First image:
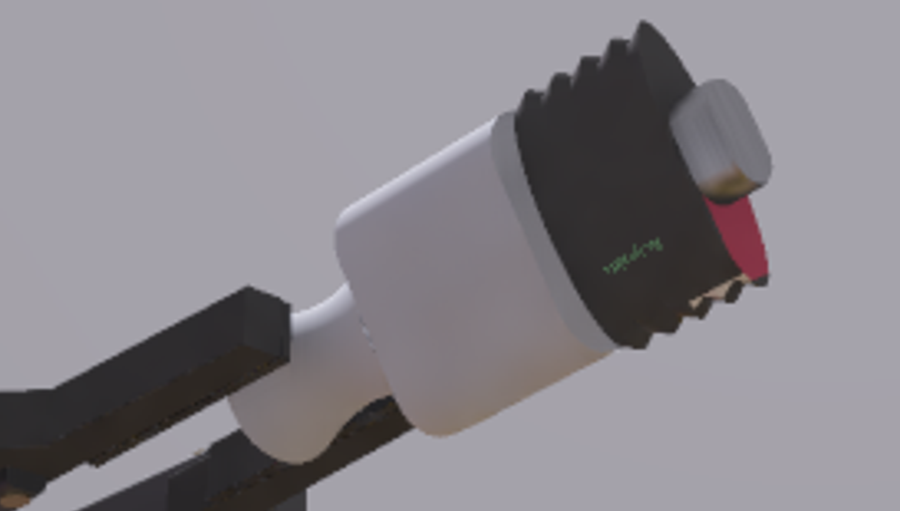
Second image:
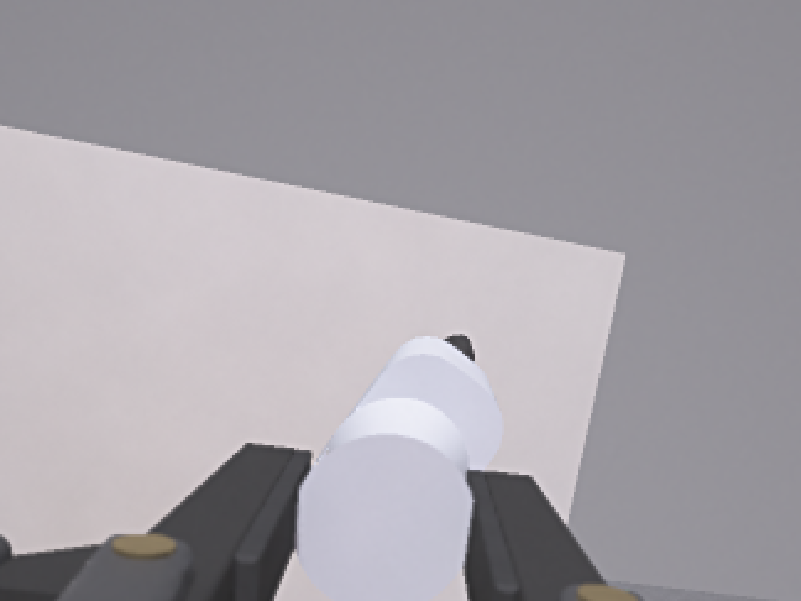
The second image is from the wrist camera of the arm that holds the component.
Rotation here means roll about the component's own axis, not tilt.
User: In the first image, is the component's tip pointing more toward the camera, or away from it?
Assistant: Toward

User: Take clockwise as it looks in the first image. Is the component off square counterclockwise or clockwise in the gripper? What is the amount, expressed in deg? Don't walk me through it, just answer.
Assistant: Counterclockwise, 30°
